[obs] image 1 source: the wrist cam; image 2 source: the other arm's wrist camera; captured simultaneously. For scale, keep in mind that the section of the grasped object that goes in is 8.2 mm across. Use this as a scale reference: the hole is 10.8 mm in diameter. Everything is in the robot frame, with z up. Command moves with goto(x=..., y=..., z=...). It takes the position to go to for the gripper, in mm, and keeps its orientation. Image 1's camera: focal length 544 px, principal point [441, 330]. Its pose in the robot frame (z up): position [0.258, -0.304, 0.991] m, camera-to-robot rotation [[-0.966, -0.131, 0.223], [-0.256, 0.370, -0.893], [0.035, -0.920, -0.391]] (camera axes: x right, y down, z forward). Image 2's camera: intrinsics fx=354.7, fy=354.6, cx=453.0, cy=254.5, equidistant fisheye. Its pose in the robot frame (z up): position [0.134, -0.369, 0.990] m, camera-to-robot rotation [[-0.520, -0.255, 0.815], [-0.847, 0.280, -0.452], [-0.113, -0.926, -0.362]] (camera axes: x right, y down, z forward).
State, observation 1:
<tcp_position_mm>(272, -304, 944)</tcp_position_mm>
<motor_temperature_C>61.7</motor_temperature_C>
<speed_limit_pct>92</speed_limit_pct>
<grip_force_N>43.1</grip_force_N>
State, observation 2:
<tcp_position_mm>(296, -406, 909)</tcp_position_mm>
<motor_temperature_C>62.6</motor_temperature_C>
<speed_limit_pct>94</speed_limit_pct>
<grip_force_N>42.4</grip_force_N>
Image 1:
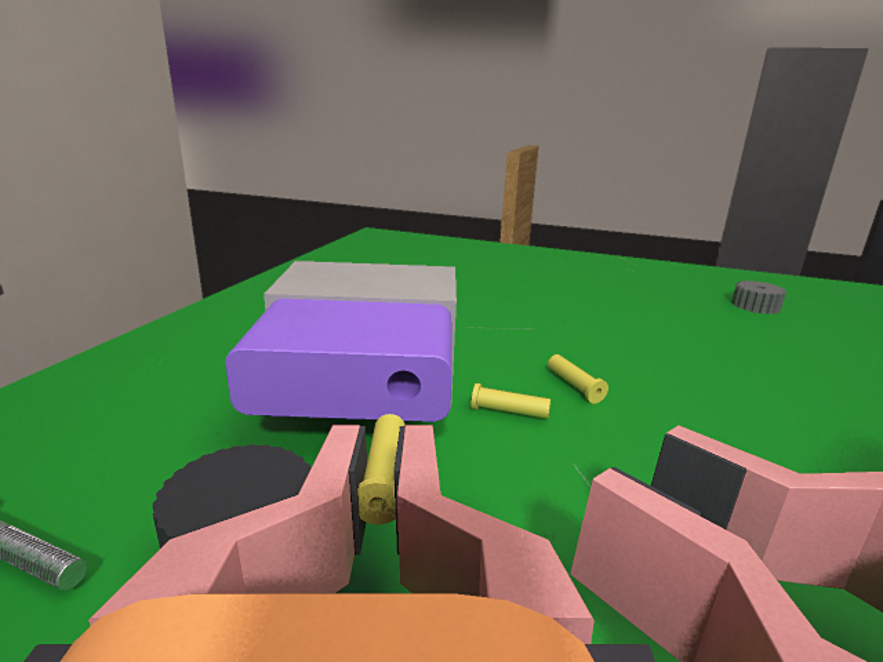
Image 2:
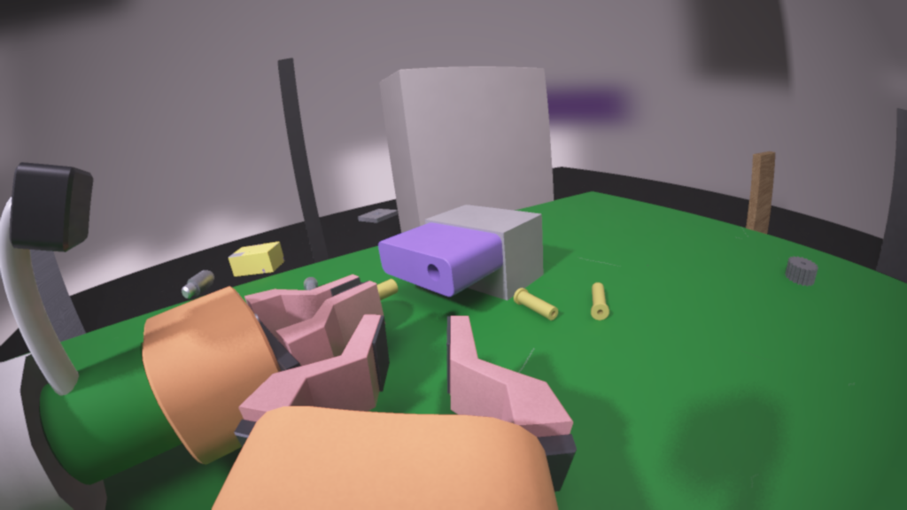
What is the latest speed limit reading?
94%
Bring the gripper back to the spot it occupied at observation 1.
goto(x=272, y=-304, z=944)
